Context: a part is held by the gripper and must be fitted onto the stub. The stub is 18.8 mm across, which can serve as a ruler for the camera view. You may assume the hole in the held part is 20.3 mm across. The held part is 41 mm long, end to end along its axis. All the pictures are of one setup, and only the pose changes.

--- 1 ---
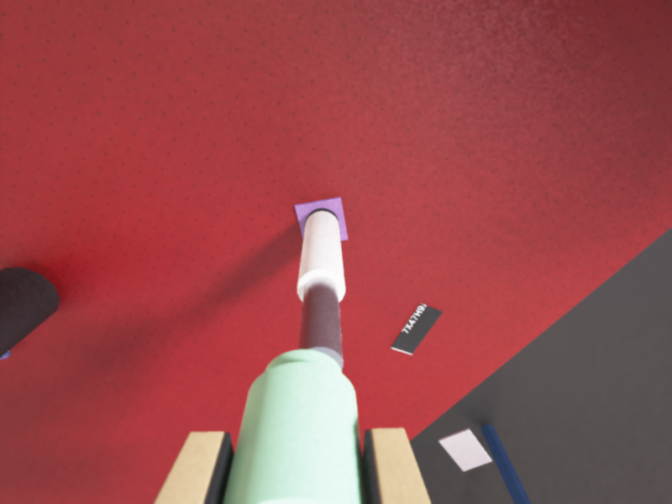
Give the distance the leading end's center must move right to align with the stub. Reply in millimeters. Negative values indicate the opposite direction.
5.6
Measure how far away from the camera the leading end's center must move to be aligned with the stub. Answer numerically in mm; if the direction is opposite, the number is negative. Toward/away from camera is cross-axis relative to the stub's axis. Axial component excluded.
16.2
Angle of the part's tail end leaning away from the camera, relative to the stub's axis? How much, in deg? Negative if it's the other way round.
0

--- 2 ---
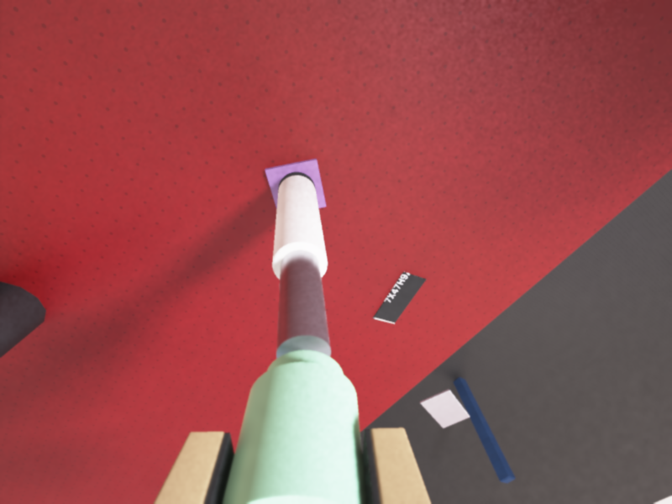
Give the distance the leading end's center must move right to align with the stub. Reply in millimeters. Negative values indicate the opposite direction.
0.0
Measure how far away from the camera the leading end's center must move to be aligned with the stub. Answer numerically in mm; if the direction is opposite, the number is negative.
-0.3
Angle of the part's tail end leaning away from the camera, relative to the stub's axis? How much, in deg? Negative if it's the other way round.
-7

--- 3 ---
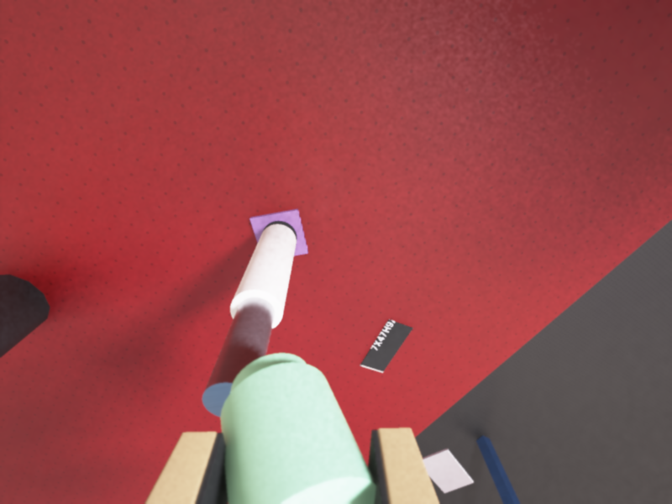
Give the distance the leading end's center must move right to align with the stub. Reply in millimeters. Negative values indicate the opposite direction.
-12.4
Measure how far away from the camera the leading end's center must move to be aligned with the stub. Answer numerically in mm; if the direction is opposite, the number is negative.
21.2
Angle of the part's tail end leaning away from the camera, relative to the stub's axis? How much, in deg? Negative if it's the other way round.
-7

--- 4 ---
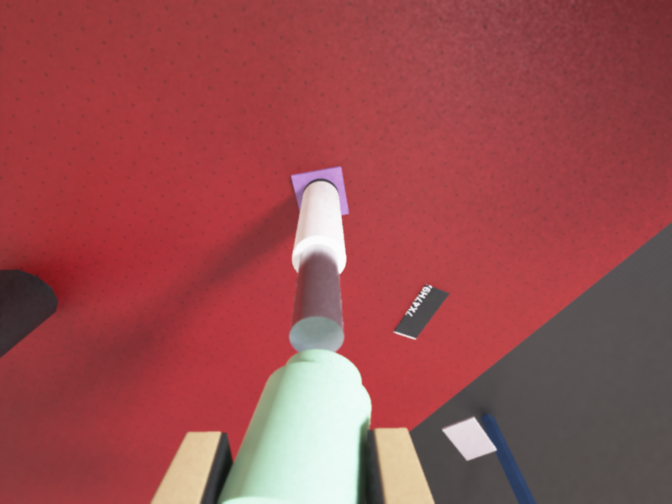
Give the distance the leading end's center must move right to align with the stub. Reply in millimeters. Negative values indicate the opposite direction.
-2.1
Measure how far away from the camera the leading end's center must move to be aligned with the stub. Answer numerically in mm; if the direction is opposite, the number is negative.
-5.2
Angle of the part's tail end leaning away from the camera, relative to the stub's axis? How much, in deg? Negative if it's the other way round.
0

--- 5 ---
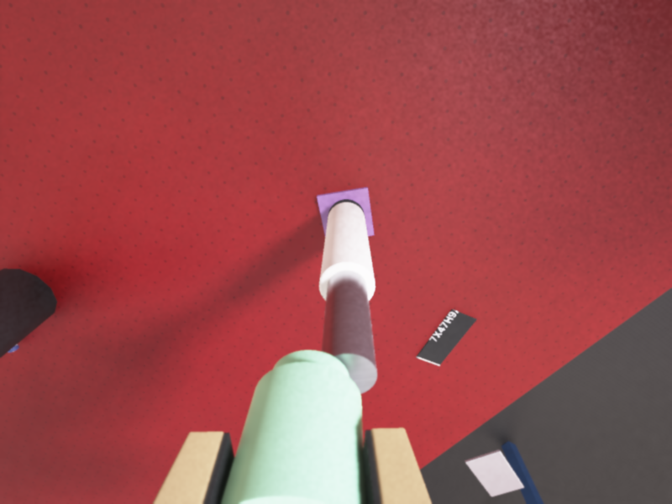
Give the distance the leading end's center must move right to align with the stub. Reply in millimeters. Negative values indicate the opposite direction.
12.0
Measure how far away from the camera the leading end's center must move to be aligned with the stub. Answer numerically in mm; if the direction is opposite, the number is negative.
-0.8
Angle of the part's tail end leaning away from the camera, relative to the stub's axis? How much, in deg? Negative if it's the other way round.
0

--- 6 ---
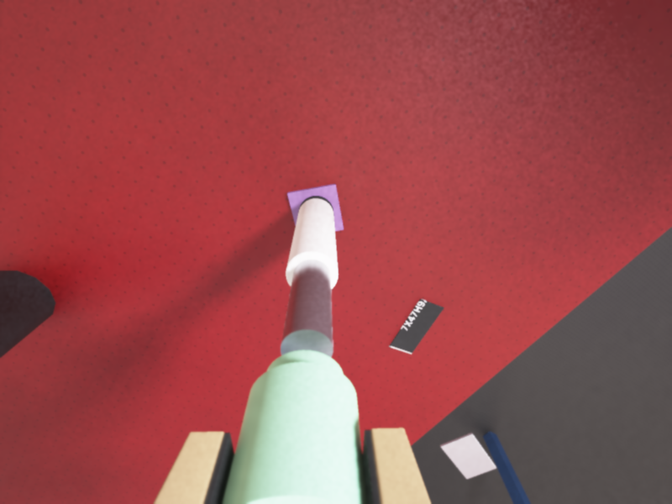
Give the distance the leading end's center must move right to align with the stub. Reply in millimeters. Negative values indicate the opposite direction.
0.0
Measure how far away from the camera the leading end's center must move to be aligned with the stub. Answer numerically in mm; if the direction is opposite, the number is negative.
0.0
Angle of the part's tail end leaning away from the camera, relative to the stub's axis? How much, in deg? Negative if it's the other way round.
0

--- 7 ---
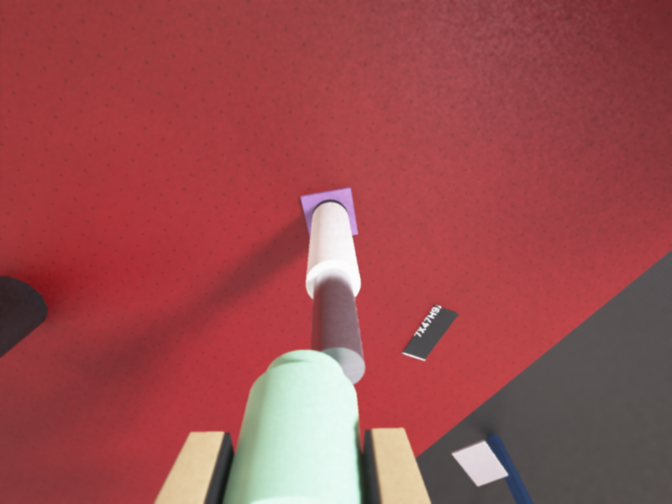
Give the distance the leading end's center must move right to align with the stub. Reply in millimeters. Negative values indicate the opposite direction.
10.5
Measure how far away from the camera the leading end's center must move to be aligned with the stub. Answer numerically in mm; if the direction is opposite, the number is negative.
0.2
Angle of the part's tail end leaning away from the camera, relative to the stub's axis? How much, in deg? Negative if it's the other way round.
0

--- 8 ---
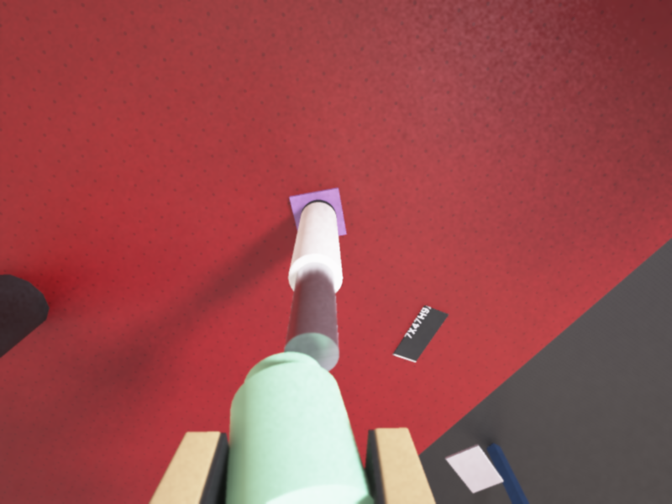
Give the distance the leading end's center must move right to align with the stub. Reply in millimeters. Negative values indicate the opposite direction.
8.0
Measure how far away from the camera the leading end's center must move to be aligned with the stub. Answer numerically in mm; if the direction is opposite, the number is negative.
-4.5
